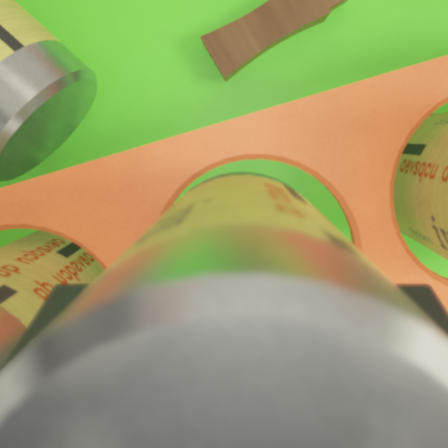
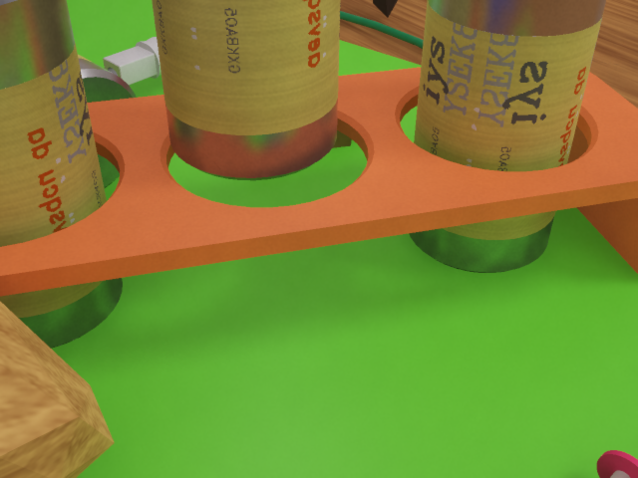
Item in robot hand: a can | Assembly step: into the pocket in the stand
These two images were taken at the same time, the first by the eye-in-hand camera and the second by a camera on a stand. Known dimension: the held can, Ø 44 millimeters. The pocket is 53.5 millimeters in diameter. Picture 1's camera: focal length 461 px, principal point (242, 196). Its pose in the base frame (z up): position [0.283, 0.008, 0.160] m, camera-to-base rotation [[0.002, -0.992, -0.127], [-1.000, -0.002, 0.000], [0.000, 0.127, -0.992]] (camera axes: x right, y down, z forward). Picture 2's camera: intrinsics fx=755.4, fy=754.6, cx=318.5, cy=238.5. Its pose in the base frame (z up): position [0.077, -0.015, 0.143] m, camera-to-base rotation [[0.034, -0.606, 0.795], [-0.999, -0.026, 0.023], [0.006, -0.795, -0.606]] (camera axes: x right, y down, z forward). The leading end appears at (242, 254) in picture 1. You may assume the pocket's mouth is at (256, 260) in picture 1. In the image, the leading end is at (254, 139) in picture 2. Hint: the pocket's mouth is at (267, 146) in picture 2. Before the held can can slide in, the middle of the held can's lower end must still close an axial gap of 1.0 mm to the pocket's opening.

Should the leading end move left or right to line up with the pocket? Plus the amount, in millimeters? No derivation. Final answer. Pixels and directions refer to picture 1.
right, 3.7 mm
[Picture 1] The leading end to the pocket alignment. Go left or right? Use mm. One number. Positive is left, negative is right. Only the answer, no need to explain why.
-3.7
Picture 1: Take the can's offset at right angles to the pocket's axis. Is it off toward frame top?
Yes
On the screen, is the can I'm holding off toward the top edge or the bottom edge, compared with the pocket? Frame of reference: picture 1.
top
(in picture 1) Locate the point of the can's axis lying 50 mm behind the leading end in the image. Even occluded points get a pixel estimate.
(242, 335)
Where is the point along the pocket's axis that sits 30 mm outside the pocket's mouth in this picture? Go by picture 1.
(261, 299)
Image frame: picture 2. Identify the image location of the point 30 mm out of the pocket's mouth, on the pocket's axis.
(263, 38)
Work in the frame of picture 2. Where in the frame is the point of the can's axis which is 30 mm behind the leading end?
(248, 31)
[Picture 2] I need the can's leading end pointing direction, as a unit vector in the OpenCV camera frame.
[-0.01, 0.80, 0.61]
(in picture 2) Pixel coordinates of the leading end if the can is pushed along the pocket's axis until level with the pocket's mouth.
(254, 142)
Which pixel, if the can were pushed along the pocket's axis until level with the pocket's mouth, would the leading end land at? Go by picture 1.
(242, 253)
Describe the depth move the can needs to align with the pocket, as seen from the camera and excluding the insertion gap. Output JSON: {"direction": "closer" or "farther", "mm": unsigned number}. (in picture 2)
{"direction": "closer", "mm": 2.3}
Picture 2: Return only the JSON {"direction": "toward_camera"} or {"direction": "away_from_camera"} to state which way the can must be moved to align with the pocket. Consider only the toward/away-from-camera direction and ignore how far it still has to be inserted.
{"direction": "toward_camera"}
